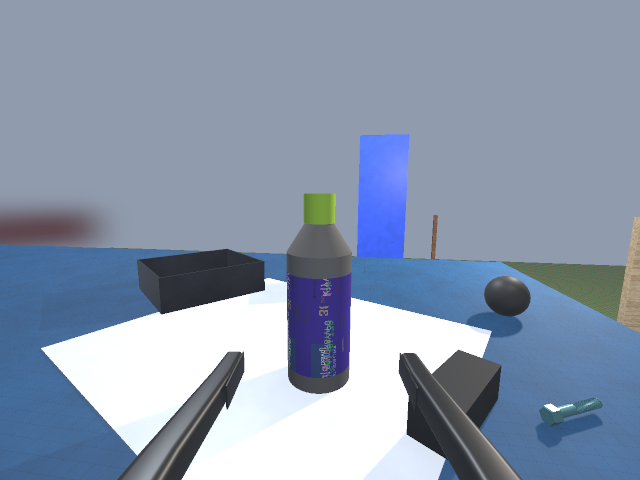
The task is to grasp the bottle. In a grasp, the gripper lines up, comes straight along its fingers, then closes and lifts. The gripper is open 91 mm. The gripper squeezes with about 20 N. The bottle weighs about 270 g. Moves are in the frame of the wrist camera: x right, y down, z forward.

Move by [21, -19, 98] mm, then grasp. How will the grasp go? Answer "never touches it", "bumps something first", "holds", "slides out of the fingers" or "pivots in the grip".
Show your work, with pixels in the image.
Open fingertips: [293, 297] and [393, 298]
Their height above the table: 79 mm
Way in: a finger hits the bottle at [292, 309].
Answer: bumps something first

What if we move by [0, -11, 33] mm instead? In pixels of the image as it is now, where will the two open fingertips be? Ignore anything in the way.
[256, 326] and [386, 327]

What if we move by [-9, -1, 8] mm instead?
[233, 354] and [380, 355]

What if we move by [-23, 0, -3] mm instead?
[204, 363] and [361, 365]

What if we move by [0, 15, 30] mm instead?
[255, 365] and [387, 366]

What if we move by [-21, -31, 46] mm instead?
[232, 294] and [354, 295]

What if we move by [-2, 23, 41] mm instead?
[256, 370] and [381, 371]

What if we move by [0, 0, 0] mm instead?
[244, 360] and [398, 362]

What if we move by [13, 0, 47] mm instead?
[277, 335] and [399, 336]
